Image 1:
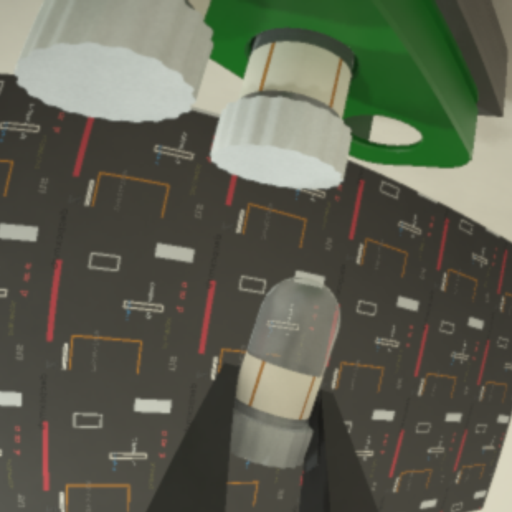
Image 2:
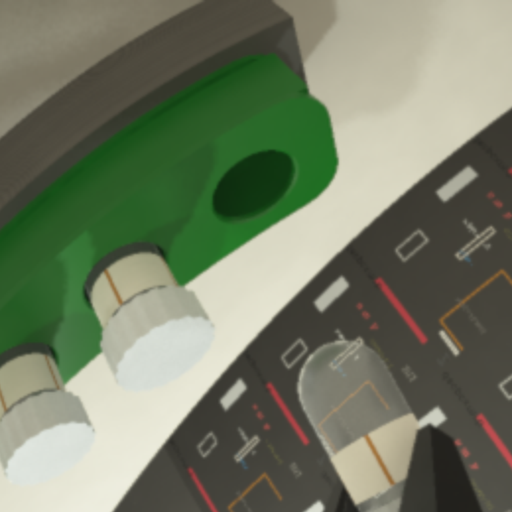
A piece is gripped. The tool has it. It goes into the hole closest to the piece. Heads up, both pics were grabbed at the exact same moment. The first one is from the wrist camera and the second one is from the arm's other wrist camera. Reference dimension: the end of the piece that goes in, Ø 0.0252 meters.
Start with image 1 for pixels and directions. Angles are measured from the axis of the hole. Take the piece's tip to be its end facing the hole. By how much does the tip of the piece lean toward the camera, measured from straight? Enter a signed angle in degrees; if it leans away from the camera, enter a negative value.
-2°

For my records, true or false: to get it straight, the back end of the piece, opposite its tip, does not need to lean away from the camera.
False

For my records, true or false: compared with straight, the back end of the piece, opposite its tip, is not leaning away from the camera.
True

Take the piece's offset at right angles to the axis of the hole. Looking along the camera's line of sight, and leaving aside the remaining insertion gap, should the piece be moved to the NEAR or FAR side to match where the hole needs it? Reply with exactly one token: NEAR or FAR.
FAR

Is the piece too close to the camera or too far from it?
Too close

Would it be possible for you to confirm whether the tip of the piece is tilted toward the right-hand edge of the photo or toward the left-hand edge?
It is tilted toward the right-hand edge.

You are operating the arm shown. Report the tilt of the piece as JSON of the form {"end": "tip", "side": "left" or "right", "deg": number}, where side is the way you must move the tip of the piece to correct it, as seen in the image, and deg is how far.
{"end": "tip", "side": "left", "deg": 8}

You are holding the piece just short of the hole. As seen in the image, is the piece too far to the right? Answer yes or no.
No

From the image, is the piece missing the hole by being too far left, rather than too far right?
Yes

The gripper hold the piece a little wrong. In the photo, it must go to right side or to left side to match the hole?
Right side
